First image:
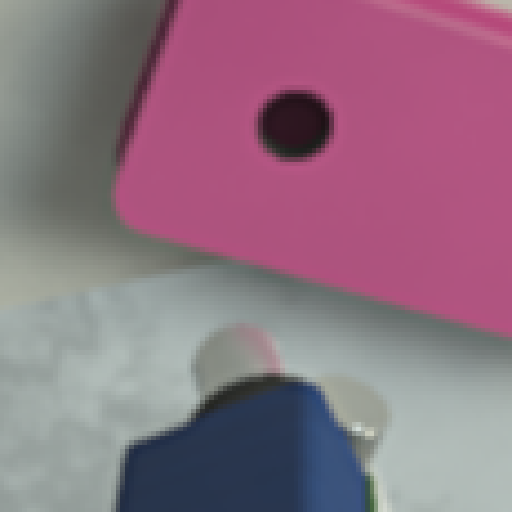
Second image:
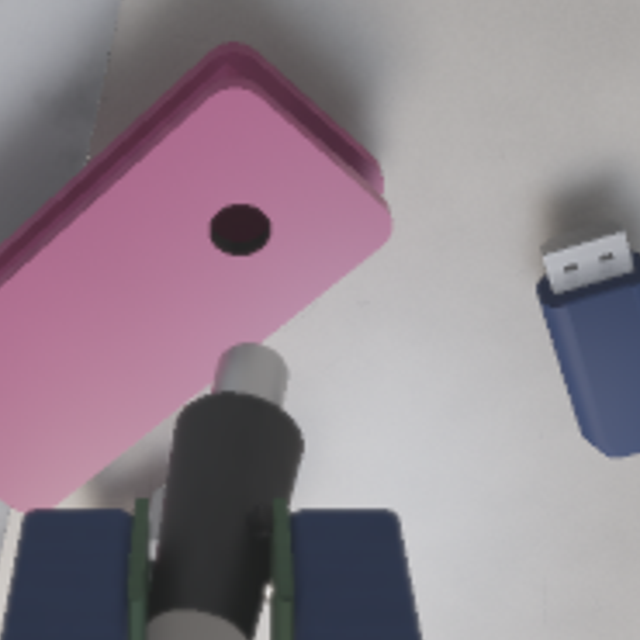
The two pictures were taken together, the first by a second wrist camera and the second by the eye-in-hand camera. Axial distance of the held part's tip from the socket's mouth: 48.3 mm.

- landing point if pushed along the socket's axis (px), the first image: (216, 156)
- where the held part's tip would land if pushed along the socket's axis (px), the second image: (245, 172)
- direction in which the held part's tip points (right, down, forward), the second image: [0.16, -0.58, 0.80]
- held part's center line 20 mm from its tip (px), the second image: (228, 488)
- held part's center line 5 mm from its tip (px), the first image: (244, 390)
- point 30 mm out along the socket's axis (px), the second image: (244, 346)
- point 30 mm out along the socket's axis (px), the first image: (317, 236)
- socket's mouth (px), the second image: (240, 230)

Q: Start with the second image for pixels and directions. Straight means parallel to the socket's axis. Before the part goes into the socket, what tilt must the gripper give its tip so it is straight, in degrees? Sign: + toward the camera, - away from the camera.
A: -4.3°
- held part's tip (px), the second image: (253, 368)
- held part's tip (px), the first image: (235, 358)
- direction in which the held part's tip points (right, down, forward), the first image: [-0.23, -0.49, 0.84]

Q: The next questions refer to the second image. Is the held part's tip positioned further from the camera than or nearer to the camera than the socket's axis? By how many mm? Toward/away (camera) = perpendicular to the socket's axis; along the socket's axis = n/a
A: 11 mm nearer
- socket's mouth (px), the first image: (295, 126)

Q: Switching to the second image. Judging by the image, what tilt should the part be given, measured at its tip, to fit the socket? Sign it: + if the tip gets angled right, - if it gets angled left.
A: -9.7°
